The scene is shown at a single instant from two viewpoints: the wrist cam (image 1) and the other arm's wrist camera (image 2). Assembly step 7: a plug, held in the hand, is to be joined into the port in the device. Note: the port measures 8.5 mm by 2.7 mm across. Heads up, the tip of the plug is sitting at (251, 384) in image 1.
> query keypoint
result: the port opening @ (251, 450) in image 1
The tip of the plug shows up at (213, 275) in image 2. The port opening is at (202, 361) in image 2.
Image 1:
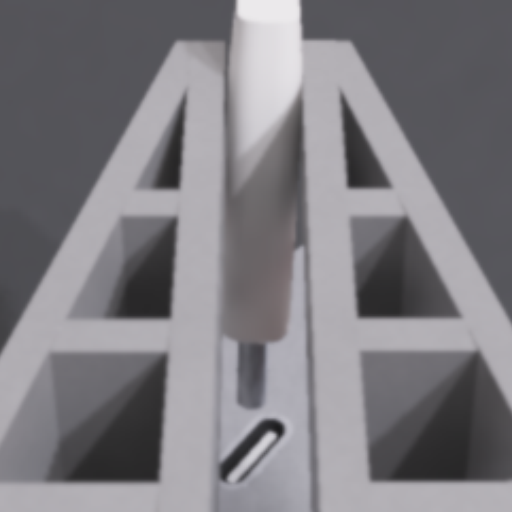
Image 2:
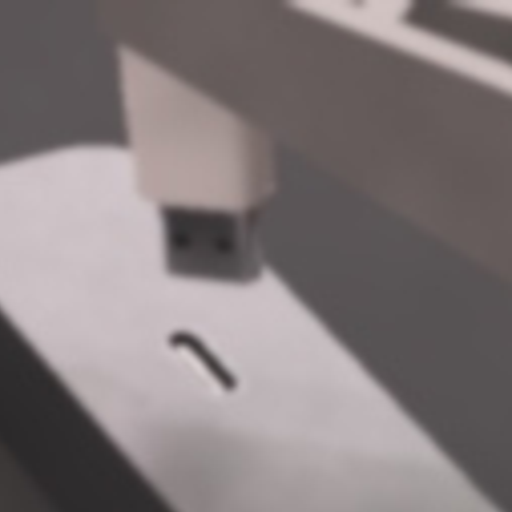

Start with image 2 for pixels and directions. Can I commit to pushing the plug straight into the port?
No. Tilt the plug's top 12.1 degrees to the right and 7.2 degrees nearer to the camera, pivoting on its bottom. Twist it 34.6 degrees clockwise, as seen from its top. Then slide it straight in.
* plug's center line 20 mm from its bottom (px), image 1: (260, 169)
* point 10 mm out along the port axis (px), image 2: (216, 255)
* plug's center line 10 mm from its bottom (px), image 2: (201, 154)
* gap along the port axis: 8.2 mm
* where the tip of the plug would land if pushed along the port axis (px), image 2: (202, 361)
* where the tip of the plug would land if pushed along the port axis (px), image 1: (252, 450)

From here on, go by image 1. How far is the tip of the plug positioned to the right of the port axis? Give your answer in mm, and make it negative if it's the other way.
0.0
